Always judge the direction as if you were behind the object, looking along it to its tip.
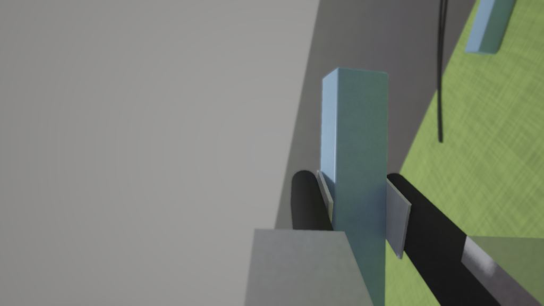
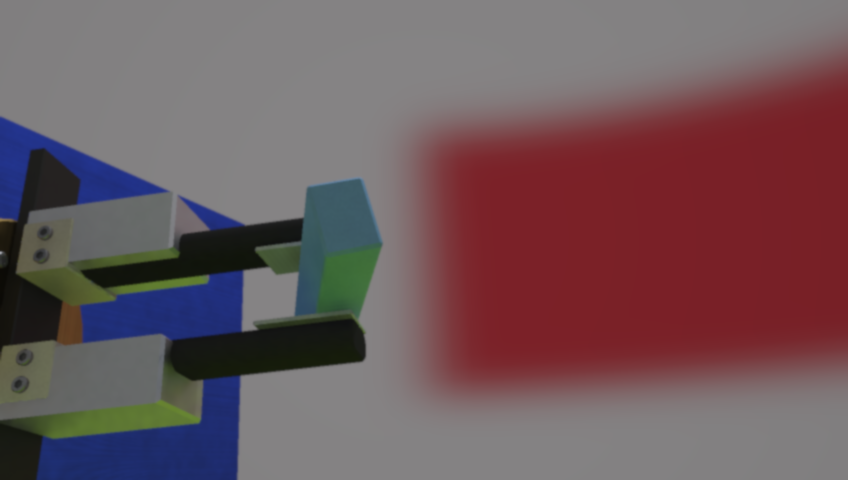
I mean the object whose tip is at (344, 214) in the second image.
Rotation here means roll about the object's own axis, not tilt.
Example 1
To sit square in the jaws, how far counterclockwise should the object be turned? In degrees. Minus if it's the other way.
13
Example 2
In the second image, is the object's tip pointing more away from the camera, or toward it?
toward
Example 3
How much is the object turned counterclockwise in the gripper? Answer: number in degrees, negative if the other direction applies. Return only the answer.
-13
